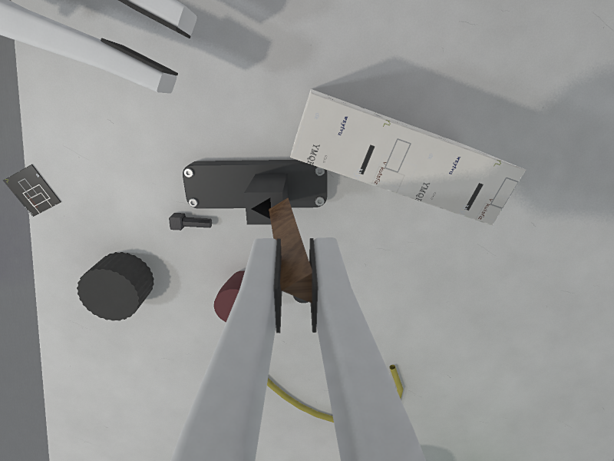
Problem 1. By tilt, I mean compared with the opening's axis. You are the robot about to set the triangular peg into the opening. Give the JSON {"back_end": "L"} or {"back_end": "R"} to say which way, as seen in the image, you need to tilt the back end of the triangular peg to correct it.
{"back_end": "L"}

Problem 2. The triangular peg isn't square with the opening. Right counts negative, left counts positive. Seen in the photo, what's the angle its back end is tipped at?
-9°

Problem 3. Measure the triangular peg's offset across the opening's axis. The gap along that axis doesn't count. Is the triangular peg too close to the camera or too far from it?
Too close

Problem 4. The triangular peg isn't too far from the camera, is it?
No, it isn't.

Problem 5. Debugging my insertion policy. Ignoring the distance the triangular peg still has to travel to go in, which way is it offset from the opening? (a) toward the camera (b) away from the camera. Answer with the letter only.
a

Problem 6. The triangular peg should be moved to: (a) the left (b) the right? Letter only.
a

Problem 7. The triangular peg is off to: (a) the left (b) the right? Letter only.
b
